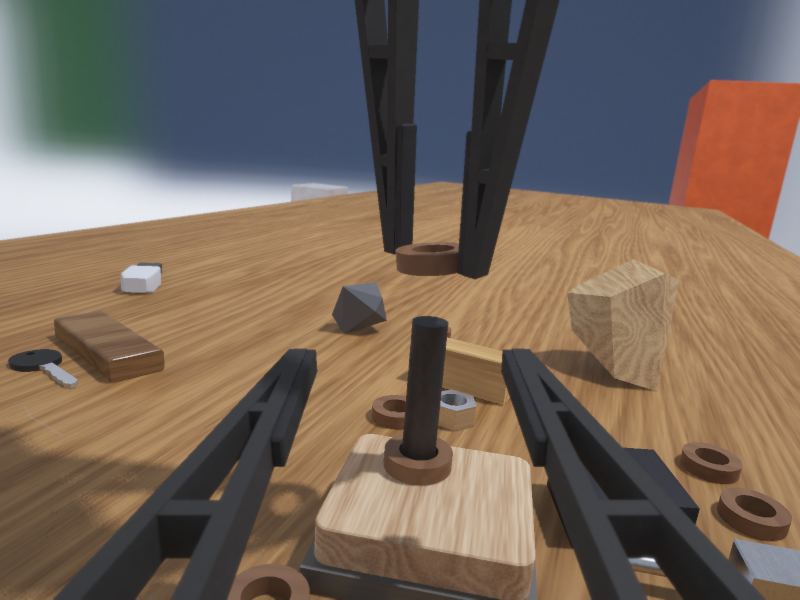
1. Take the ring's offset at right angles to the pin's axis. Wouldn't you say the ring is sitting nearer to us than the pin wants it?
No
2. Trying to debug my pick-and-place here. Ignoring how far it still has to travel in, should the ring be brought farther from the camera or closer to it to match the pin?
Closer
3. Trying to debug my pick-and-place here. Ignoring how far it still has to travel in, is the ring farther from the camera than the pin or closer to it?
Farther
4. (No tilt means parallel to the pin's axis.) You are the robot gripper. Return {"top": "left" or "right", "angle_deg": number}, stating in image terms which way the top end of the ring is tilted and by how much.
{"top": "left", "angle_deg": 7}
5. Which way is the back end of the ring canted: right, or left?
It's canted left.
